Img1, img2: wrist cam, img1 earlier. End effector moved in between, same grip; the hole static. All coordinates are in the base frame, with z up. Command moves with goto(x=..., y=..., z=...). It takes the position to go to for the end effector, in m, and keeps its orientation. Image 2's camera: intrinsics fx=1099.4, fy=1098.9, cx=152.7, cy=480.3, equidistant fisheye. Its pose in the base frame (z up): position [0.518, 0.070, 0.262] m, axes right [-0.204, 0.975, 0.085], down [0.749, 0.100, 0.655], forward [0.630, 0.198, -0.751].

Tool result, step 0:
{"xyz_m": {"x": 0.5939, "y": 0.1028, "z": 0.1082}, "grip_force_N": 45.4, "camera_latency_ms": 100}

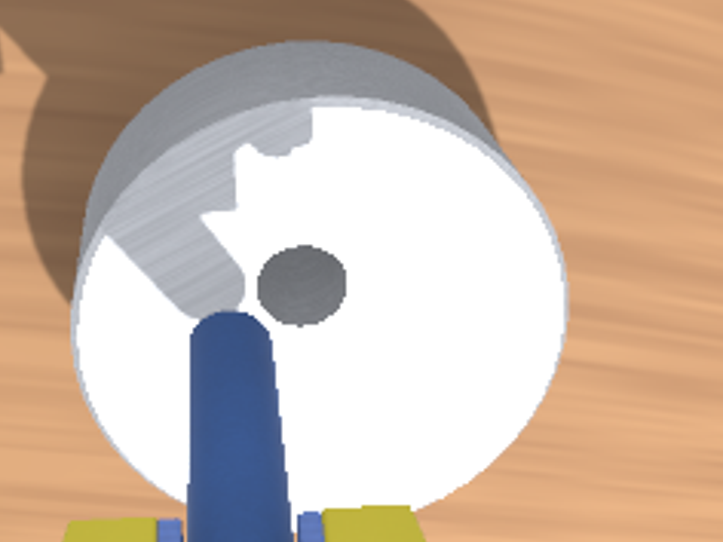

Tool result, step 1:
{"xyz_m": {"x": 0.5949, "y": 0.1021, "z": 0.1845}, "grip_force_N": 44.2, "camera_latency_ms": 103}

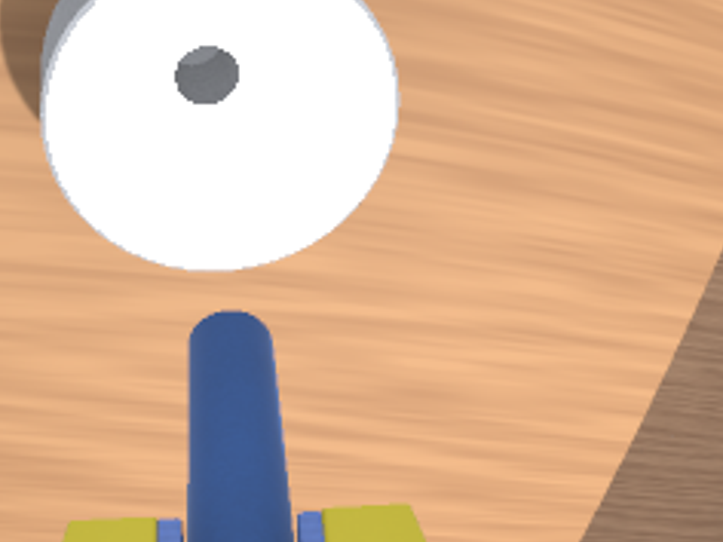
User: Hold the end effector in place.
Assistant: goto(x=0.5949, y=0.1021, z=0.1845)
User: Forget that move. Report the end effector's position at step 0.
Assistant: {"x": 0.5939, "y": 0.1028, "z": 0.1082}
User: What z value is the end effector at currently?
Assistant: 0.1845
